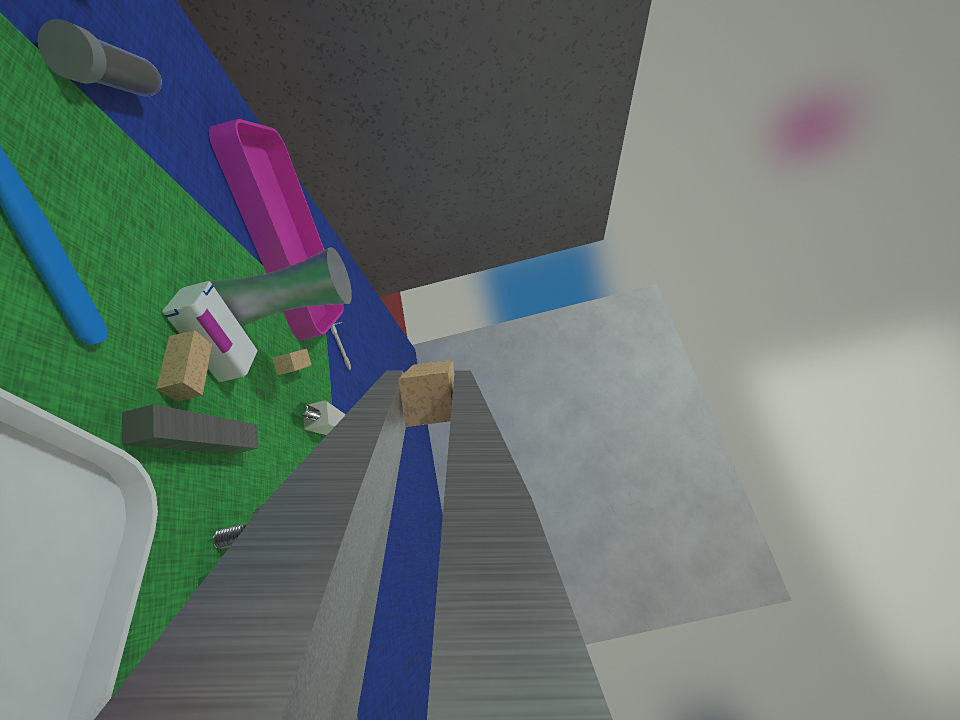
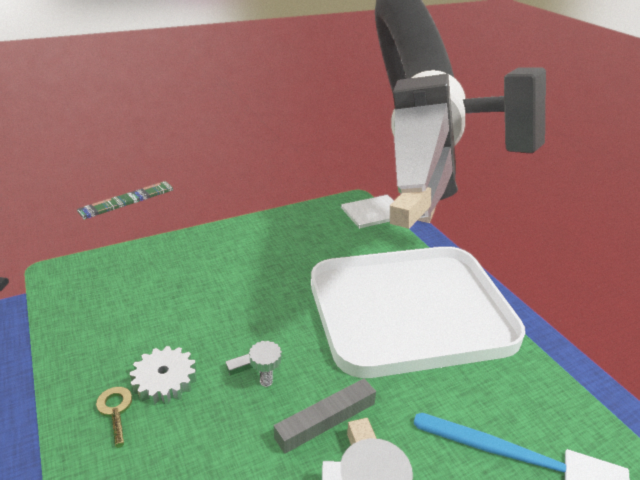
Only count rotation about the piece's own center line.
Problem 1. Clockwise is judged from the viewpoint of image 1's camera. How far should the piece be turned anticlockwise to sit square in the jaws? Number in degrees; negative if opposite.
-7
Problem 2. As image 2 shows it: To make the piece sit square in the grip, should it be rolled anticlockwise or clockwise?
Anticlockwise
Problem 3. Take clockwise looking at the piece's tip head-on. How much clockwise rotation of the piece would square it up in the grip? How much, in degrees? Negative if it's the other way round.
-7
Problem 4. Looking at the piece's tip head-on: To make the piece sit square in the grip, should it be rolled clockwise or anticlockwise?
Anticlockwise
